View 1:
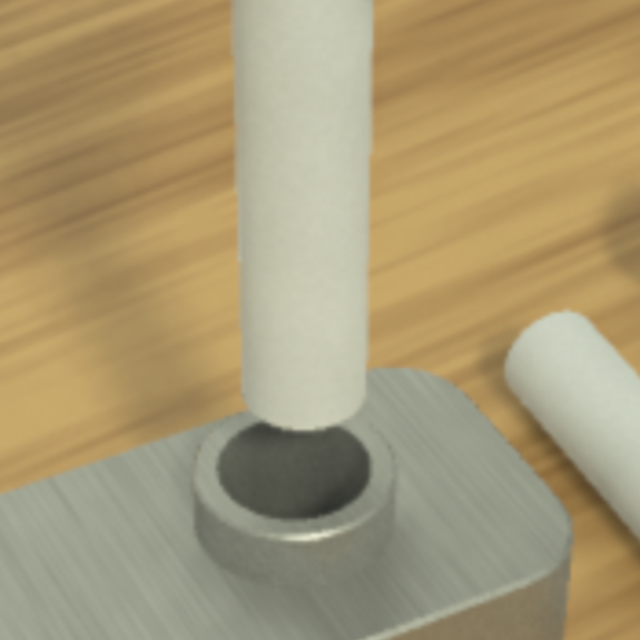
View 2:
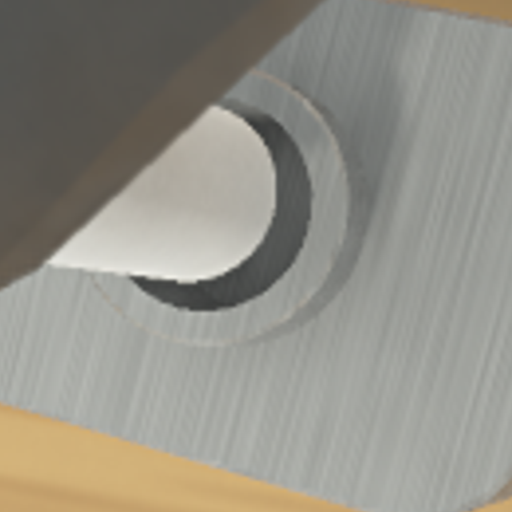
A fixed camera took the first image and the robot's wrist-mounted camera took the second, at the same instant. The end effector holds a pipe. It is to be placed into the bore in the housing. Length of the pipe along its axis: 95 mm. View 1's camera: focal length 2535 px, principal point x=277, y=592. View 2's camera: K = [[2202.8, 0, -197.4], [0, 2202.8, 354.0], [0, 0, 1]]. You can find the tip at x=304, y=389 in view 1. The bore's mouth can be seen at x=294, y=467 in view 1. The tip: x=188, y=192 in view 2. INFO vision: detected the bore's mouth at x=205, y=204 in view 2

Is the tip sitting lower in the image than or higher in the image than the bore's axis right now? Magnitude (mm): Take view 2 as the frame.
Higher, 0.6 mm
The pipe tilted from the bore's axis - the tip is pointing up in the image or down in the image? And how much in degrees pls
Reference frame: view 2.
0°
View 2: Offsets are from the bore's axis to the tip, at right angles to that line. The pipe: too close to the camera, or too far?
Too close
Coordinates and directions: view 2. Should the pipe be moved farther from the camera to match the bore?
Yes
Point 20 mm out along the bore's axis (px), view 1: x=293, y=328
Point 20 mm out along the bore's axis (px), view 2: x=129, y=185
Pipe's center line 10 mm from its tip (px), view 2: x=149, y=182
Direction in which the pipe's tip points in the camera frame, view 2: [0.45, 0.01, 0.89]
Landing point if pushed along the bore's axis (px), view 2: x=225, y=201
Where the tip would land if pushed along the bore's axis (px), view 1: x=304, y=459
